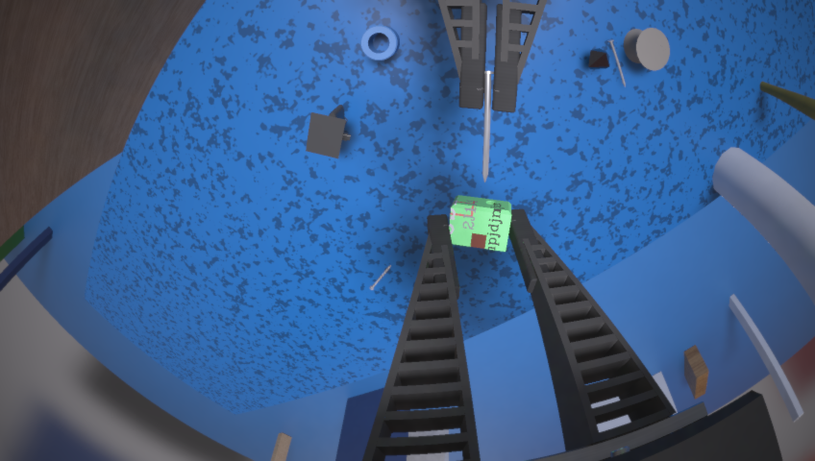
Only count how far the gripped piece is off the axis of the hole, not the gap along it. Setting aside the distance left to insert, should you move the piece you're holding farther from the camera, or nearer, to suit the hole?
Farther
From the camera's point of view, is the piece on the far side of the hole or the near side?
The near side
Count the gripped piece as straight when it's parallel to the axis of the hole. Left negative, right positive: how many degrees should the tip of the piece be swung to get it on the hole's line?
-3°
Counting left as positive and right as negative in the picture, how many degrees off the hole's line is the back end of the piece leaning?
3°
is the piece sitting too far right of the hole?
no
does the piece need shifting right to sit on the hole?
yes
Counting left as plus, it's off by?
3.6 mm
